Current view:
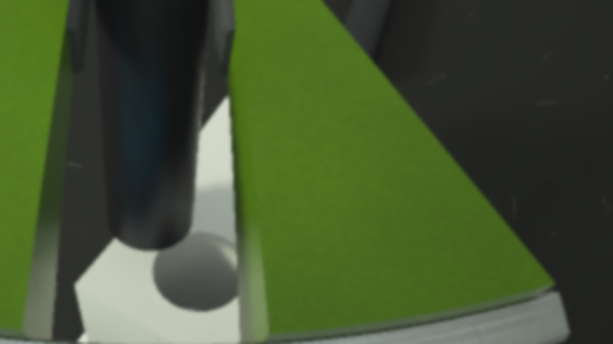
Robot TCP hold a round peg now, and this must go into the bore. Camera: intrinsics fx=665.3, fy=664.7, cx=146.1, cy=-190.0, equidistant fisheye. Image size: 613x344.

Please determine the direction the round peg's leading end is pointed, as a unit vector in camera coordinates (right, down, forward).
[0.00, 0.94, 0.33]
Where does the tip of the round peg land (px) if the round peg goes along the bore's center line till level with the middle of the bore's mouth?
x=149, y=228
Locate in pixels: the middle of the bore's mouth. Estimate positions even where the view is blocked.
x=199, y=270
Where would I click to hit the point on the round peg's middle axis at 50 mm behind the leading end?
x=151, y=49
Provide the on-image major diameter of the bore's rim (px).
95 px
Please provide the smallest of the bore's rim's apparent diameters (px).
79 px
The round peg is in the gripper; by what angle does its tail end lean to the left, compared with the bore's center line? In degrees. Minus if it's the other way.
1
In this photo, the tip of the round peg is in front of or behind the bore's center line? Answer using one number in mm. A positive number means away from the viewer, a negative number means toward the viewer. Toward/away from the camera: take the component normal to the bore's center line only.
10.1
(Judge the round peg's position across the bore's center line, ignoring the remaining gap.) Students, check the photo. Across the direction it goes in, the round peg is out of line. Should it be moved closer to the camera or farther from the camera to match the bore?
Closer
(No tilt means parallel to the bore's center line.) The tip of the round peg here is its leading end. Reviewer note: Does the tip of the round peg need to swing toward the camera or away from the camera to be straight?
The tip needs to swing 7° away from the camera.
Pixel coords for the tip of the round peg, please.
x=150, y=217
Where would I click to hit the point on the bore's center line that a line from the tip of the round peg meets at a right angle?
x=201, y=260
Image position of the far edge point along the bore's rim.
x=202, y=232
